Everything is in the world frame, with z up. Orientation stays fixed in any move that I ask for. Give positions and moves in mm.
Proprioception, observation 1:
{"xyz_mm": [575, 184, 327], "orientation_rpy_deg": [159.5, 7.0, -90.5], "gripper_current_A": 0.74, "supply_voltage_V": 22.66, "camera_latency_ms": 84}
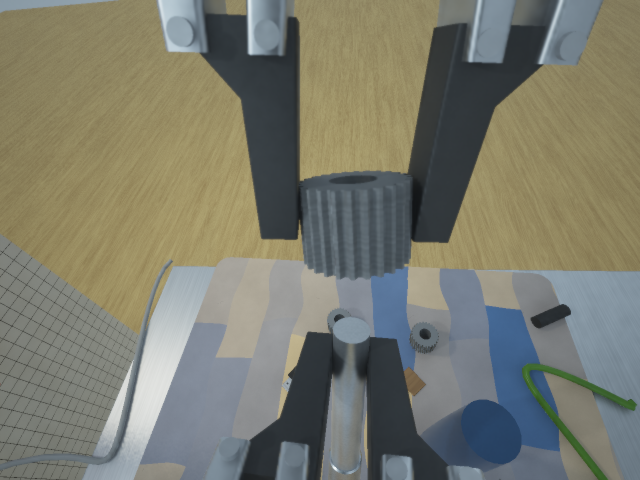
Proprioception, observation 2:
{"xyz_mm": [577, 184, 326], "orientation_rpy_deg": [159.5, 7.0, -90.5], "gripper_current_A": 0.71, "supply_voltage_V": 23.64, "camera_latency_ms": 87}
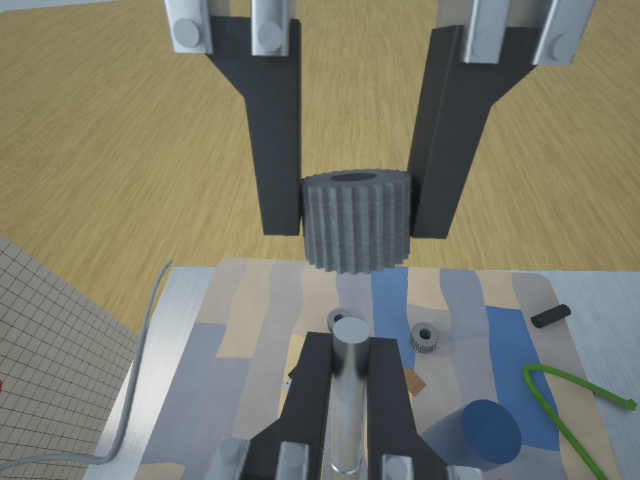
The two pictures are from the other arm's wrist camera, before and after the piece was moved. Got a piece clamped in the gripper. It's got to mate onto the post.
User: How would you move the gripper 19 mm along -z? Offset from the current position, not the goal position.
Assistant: [0, 0, -19]
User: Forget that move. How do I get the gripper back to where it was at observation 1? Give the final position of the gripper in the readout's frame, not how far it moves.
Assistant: [575, 184, 327]
